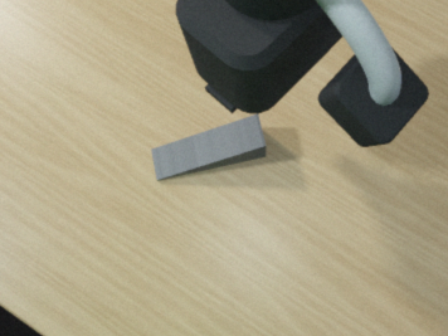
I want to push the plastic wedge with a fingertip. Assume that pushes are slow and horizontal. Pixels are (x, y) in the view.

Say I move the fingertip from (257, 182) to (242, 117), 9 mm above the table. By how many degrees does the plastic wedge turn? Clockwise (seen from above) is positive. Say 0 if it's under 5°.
-53
